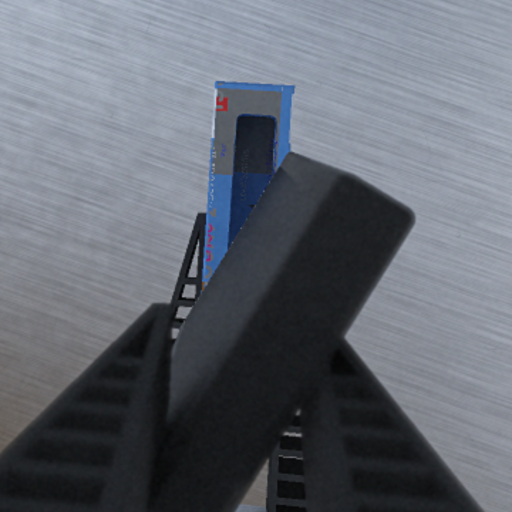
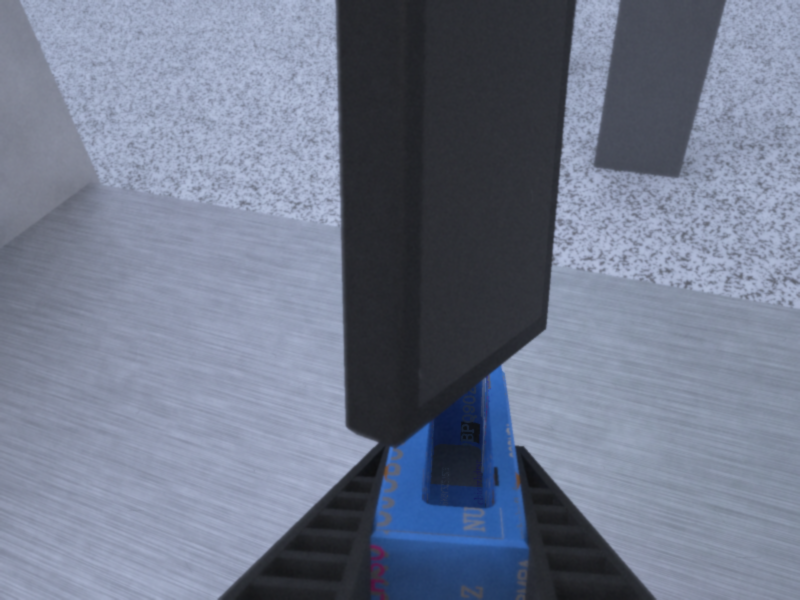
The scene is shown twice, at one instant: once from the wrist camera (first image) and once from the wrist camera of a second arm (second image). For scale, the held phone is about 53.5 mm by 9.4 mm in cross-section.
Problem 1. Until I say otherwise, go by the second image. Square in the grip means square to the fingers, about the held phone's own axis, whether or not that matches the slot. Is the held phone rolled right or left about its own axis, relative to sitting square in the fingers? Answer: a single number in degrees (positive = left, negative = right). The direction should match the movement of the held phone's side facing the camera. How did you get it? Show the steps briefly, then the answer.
Across its tip, its midline runs from [446, 371] to [480, 380]
Square in the fingers, that would run from [443, 375] to [482, 376]
So it's rolled about 28° left
So: 28
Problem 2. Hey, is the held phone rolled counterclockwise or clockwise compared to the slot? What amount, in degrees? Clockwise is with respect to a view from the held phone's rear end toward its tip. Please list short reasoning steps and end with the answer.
Across its tip, its midline runs from [446, 371] to [480, 380]
Matched to the slot, that would run from [443, 374] to [482, 376]
So it's rolled about 28° clockwise
So: Clockwise, 28 deg
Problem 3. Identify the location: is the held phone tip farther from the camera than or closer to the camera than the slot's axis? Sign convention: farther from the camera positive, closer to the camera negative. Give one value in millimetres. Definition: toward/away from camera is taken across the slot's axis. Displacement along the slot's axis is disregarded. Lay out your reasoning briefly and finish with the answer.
Tip at [463, 375], slot at [459, 414]
Gap along the axis ≈ 10.9 mm
Pushed straight in, it lands at [460, 433]
Its miss has a component of 18.9 px closer to the camera
Scale that way ≈ 2.77 px/mm
Offset = 18.9 / 2.77 = 6.8 mm
So: -6.8
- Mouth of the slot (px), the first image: [250, 218]
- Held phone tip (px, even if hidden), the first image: [249, 250]
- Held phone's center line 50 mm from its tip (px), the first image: [249, 283]
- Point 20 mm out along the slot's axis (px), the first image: [250, 226]
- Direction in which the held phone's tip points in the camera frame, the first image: [0.11, 0.02, 0.99]
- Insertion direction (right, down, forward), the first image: [0.11, 0.02, 0.99]
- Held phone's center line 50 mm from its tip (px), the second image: [476, 55]
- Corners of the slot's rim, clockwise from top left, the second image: [436, 354], [485, 356], [496, 509], [419, 504]
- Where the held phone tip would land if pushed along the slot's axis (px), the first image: [249, 245]
